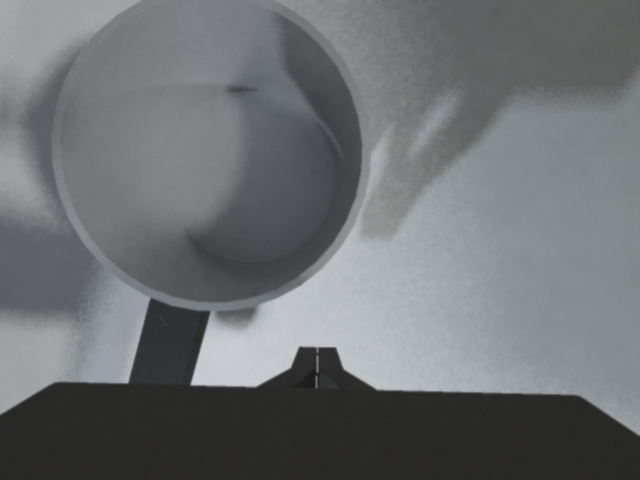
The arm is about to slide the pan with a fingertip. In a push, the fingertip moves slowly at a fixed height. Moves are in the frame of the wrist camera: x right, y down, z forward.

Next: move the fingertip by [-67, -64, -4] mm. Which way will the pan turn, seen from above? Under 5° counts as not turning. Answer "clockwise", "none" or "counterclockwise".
clockwise

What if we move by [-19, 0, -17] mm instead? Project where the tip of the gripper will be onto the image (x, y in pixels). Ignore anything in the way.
[272, 377]

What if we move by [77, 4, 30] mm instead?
[449, 348]

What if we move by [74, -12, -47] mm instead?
[546, 385]

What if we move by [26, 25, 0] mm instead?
[371, 413]

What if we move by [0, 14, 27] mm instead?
[317, 367]

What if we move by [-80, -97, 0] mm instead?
[151, 159]
